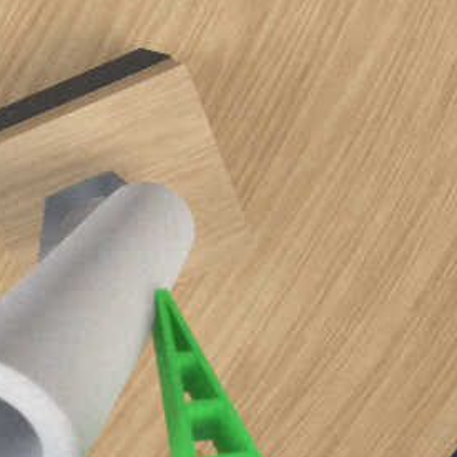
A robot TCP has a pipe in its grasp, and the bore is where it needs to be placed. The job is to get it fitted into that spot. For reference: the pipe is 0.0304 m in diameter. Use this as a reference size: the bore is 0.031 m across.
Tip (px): (146, 228)
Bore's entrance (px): (100, 237)
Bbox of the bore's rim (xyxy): [58, 196, 142, 275]
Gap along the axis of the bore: 32.9 mm
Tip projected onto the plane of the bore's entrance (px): (133, 198)
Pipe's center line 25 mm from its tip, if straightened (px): (159, 258)
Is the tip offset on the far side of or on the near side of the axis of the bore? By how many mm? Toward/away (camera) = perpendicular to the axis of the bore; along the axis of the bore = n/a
10.4 mm to the near side
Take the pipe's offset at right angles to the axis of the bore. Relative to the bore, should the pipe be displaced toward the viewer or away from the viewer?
Away from the viewer
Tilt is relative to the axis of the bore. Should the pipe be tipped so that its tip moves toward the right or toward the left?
Its tip should move toward the left.
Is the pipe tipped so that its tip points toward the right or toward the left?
Its tip points toward the right.
